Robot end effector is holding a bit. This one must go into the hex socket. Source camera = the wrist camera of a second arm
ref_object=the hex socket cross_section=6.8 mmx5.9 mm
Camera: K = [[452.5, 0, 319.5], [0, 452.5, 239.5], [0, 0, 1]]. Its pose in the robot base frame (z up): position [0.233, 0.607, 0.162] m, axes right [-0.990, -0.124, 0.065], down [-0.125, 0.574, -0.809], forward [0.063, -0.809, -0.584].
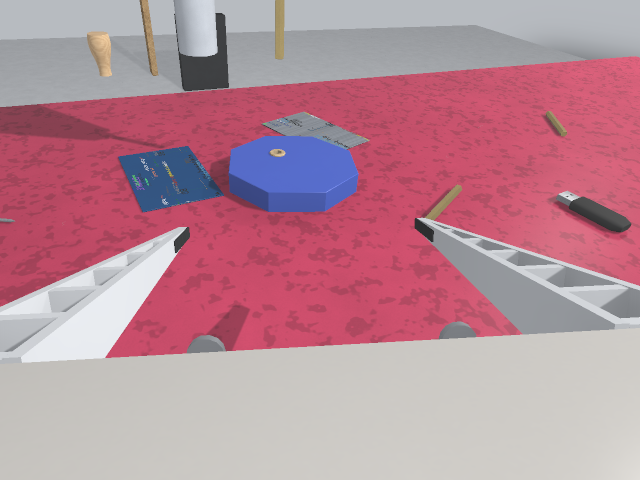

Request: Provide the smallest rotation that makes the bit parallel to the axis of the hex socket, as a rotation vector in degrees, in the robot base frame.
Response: [0, 0, 0]
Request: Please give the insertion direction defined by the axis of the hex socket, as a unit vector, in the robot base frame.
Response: [0.00, 0.00, -1.00]
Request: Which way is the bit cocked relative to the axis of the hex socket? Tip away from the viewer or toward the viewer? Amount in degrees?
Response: 0°
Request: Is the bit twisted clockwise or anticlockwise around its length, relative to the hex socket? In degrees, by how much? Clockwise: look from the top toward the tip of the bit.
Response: Unclear from this view: probably between 6° clockwise and 42° anticlockwise. I'd look again from closer, or from another side.
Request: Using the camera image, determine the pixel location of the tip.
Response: (279, 58)
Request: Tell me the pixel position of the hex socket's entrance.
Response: (277, 152)
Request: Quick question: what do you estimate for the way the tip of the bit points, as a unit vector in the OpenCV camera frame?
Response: [-0.06, 0.81, 0.58]
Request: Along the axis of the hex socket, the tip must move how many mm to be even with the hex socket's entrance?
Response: 67 mm
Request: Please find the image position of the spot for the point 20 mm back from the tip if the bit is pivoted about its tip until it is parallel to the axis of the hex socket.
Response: (279, 25)
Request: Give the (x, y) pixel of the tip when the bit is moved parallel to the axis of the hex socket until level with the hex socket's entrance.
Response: (278, 152)
